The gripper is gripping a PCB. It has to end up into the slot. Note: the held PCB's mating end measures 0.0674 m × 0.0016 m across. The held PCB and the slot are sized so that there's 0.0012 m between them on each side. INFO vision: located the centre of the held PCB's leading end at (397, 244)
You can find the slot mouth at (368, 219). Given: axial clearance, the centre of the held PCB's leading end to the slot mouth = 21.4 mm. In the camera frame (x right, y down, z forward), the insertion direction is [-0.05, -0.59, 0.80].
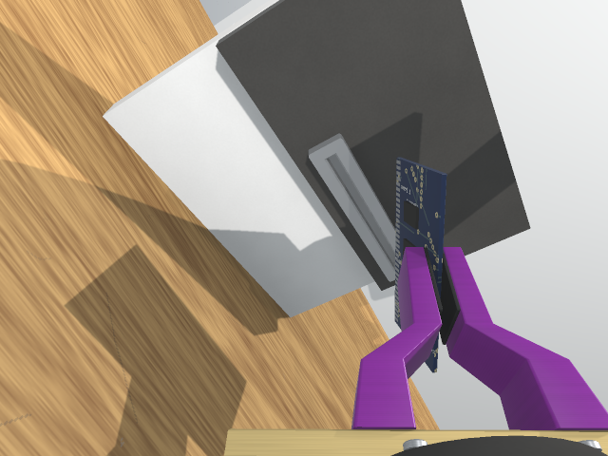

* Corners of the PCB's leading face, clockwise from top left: (396, 160), (400, 160), (398, 317), (394, 317)
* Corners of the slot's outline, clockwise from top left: (326, 159), (335, 155), (403, 267), (395, 271)
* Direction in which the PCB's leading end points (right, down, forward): [-0.19, -0.29, 0.94]
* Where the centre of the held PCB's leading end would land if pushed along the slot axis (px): (386, 212)
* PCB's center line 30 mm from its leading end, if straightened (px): (416, 301)
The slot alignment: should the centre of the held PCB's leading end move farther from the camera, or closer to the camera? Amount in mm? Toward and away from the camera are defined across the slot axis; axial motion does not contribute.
Farther, 0.8 mm
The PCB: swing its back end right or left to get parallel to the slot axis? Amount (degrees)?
Left, 13.7°
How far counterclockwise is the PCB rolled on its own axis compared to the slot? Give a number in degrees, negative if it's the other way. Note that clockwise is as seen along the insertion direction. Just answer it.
-29.0
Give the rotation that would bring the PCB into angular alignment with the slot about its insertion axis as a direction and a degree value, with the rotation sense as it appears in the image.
anticlockwise 29.0 deg
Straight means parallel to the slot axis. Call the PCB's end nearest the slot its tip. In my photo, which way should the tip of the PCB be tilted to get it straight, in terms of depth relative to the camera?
Toward the camera
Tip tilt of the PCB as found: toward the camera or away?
As found, the tip is tilted 15.7° away from the camera.
